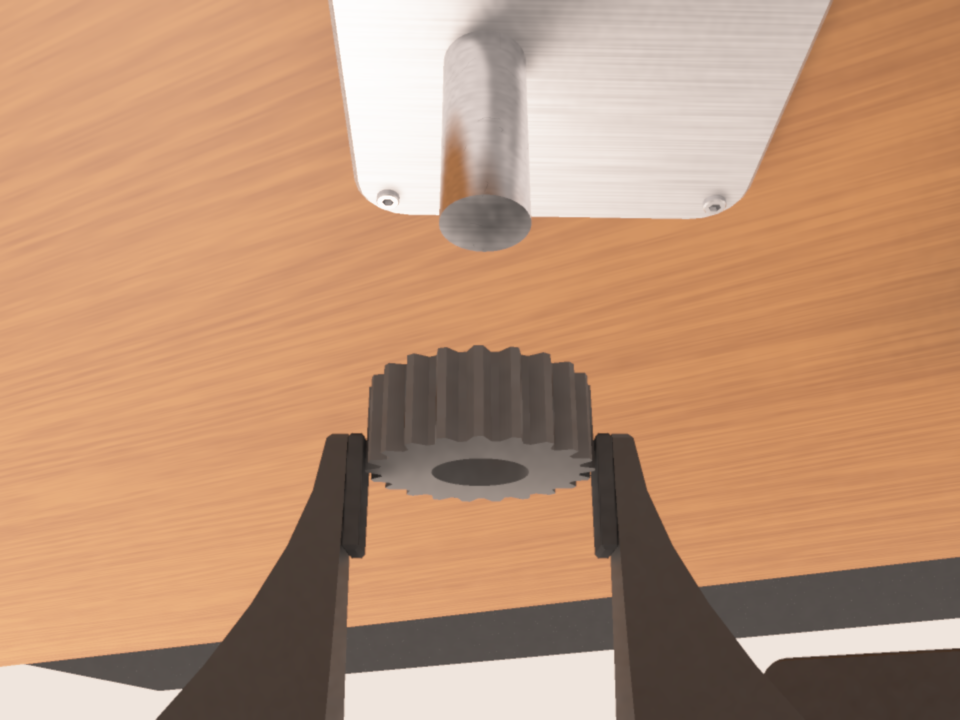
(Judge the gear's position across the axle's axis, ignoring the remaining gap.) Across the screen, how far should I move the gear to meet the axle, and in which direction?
0.7 mm to the right
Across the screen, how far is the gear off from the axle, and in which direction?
0.7 mm to the left
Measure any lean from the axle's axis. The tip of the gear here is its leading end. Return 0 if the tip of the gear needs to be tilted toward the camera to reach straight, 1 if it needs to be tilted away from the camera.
1
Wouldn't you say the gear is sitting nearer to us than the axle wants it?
No
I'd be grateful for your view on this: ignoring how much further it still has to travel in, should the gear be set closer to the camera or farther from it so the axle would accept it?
closer
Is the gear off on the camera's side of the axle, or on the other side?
the other side
